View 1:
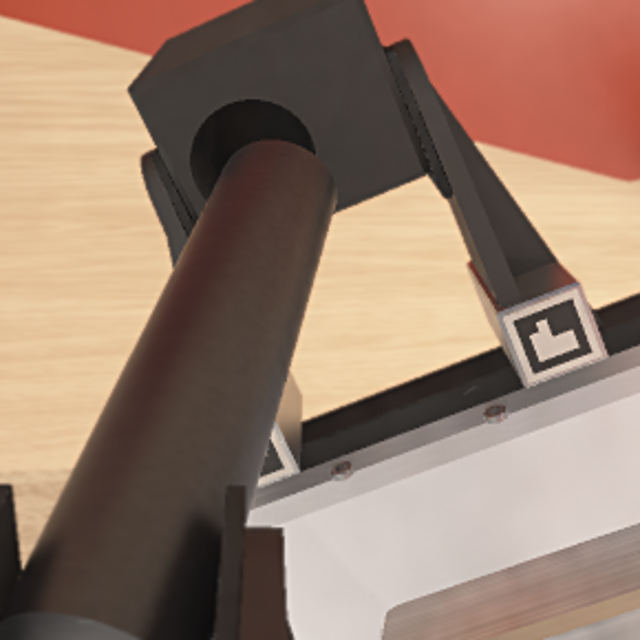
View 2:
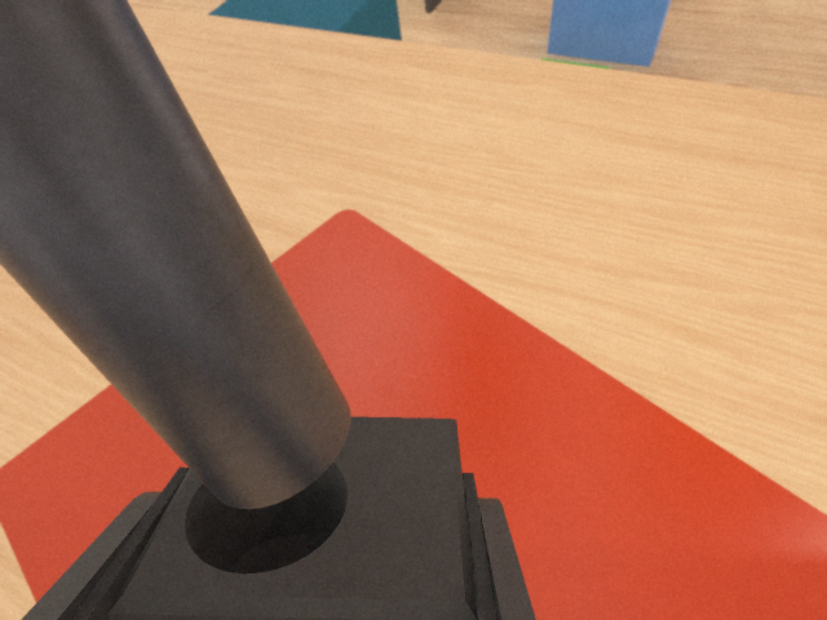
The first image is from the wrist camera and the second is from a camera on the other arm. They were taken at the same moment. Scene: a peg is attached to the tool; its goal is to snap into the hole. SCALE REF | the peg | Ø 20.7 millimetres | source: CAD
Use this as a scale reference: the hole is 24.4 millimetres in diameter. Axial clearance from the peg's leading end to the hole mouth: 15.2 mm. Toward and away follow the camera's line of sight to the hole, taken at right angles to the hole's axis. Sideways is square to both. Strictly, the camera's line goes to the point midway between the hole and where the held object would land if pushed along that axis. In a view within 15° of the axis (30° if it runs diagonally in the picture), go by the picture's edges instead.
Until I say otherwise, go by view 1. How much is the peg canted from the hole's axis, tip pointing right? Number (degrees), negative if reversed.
12

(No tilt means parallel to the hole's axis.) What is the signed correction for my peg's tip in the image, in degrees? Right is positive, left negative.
-12°

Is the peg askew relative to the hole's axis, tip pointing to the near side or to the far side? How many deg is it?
near side, 16°

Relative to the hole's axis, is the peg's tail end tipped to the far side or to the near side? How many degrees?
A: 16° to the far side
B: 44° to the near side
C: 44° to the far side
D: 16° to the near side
A

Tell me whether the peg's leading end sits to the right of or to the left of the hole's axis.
right

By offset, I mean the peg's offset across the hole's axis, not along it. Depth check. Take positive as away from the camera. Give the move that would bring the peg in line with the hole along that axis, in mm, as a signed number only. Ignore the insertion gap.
-1

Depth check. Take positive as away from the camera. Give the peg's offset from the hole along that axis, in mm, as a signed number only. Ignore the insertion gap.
+1
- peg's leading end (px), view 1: [278, 191]
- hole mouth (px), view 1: [253, 161]
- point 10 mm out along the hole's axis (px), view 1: [252, 177]
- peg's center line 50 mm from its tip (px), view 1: [196, 404]
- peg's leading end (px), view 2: [279, 438]
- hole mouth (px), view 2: [269, 500]
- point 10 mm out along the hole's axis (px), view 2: [261, 452]
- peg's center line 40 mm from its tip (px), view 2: [84, 163]
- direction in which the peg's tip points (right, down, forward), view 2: [0.29, 0.78, 0.56]
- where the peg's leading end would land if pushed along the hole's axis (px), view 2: [290, 516]
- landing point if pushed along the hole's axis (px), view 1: [277, 166]

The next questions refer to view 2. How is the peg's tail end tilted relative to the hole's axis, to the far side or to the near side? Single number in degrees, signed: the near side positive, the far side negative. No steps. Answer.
2

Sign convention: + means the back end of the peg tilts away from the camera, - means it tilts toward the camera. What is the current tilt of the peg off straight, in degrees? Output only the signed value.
-2

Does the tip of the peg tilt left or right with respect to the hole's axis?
right

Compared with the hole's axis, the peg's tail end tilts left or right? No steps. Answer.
left
